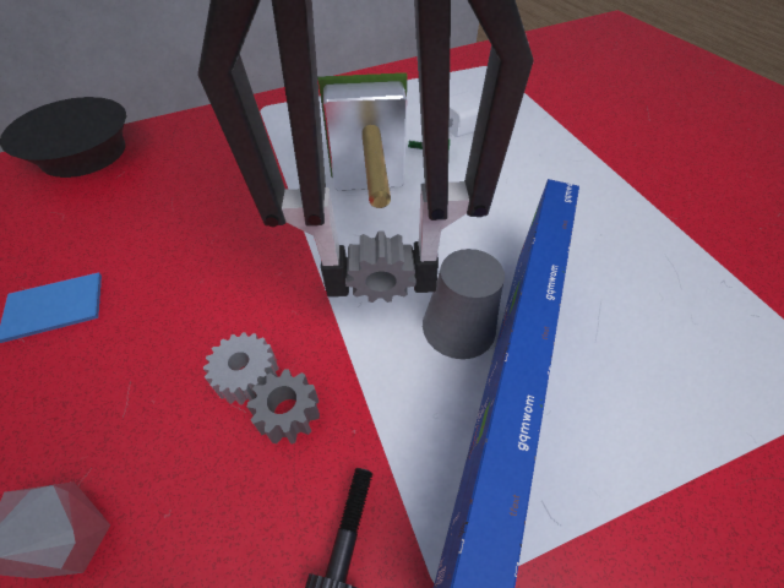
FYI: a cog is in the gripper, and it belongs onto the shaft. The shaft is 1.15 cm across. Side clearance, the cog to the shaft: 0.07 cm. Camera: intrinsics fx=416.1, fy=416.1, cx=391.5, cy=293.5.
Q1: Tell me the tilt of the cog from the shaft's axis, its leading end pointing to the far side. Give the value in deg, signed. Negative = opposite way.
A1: 1.2

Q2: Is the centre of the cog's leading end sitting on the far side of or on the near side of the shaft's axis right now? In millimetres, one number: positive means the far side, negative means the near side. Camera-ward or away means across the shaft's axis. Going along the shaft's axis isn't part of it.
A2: -7

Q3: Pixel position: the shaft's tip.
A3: [380, 202]

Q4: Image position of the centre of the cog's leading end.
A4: [380, 255]

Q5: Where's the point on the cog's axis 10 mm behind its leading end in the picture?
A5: [380, 272]

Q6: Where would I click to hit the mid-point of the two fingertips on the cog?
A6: [381, 283]

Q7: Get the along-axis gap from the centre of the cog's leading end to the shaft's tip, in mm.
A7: 43

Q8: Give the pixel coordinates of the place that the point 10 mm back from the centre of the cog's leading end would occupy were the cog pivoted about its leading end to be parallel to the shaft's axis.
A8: [382, 272]

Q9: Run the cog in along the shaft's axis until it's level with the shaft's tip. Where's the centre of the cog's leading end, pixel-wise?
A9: [372, 192]
